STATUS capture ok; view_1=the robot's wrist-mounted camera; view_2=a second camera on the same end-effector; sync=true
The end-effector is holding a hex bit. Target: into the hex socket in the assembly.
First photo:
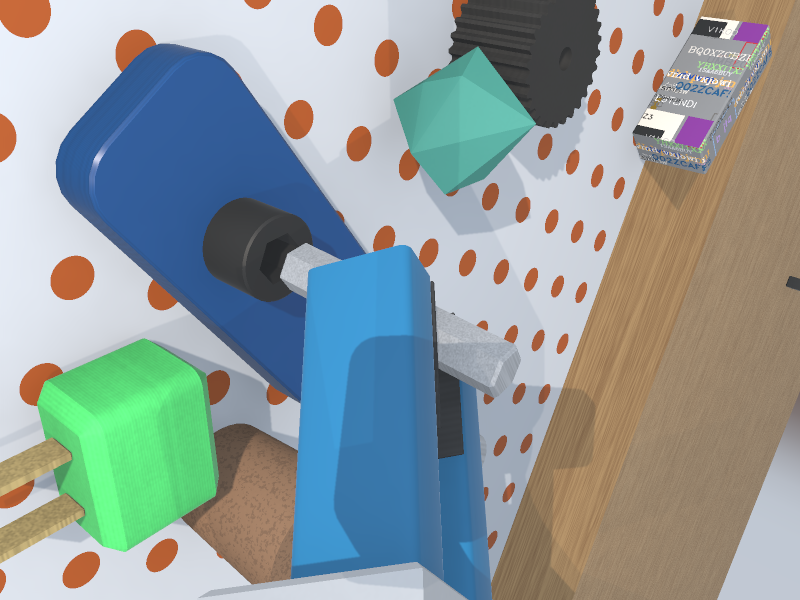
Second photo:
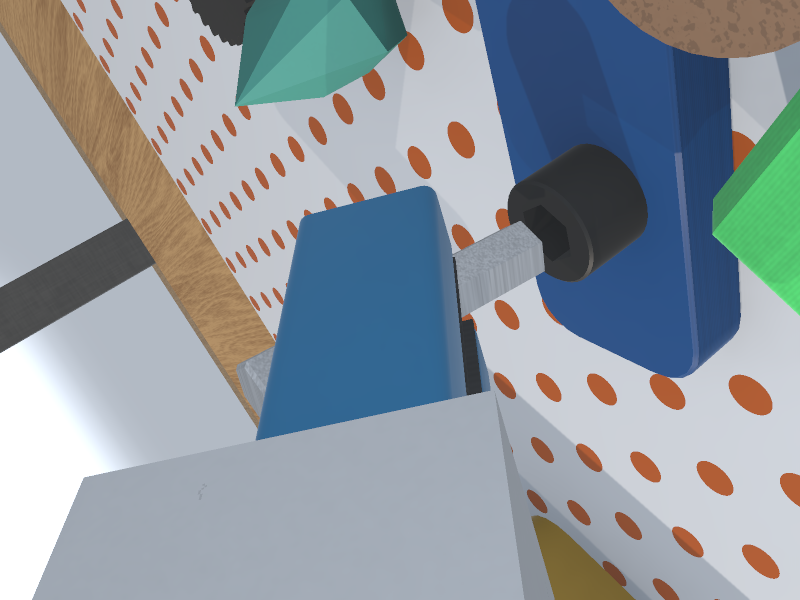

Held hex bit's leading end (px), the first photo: (295, 265)
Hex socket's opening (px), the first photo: (280, 258)
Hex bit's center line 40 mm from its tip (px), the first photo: (483, 360)
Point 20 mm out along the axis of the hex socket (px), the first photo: (359, 293)
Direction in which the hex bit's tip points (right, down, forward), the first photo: [-0.79, -0.39, 0.48]
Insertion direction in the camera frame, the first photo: [-0.75, -0.32, 0.58]
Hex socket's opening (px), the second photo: (546, 233)
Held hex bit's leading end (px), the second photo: (526, 247)
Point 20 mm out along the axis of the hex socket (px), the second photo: (442, 307)
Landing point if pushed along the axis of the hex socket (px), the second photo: (546, 233)
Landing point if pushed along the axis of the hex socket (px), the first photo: (280, 258)
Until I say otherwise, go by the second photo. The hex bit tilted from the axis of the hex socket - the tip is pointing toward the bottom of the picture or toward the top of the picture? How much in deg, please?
Down, 6°
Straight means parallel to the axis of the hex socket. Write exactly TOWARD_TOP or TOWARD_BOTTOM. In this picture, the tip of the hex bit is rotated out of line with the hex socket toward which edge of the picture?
TOWARD_BOTTOM
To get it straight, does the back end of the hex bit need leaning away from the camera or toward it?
Away from the camera
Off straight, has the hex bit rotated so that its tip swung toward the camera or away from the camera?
Away from the camera
